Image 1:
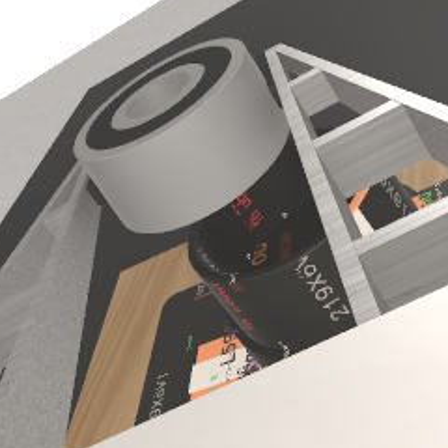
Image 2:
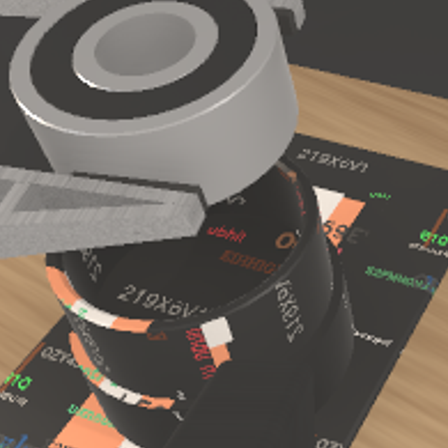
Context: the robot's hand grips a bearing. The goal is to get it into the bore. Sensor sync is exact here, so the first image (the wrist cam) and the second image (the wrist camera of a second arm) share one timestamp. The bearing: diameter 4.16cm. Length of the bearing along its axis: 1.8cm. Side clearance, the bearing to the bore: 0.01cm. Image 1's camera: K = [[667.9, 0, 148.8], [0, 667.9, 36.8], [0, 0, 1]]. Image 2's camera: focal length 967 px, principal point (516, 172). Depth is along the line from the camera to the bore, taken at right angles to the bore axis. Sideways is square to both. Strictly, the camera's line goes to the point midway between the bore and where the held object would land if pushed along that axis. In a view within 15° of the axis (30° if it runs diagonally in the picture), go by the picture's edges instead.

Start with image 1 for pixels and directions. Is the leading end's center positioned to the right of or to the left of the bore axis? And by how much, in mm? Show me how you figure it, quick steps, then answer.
Leading end at (202, 163), bore at (275, 195)
Gap along the axis ≈ 15.7 mm
Pushed straight in, it lands at (242, 216)
Its miss has a component of 39.0 px to the left
Scale that way ≈ 4.59 px/mm
Offset = 39.0 / 4.59 = 8.5 mm
Answer: 8.5 mm left

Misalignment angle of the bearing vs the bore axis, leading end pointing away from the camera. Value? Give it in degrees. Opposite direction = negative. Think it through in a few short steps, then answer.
Leading end at (202, 163)
10 mm back along its center line: (177, 126)
If it were straight, that would be at (175, 128)
The difference has a component of 0.2 px nearer to the camera
At about 1.64 px/mm, that's 0.2 / 1.64 = 0.1 mm
Its tail end leans asin(0.1 / 10) = 1° that way, so its leading end points further from the camera
Answer: 1

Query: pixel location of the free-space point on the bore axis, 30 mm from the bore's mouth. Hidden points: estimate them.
(196, 89)

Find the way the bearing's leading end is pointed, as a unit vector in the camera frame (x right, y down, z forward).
[0.53, 0.82, 0.23]

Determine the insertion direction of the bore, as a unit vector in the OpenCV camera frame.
[0.58, 0.78, 0.21]

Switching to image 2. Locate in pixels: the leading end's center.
(177, 126)

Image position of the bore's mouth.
(184, 224)

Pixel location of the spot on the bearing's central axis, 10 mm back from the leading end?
(160, 82)

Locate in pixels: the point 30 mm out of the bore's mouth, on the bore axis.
(137, 91)

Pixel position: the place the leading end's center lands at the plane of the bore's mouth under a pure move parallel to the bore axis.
(199, 190)

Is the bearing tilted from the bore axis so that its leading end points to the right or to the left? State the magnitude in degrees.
2 degrees right
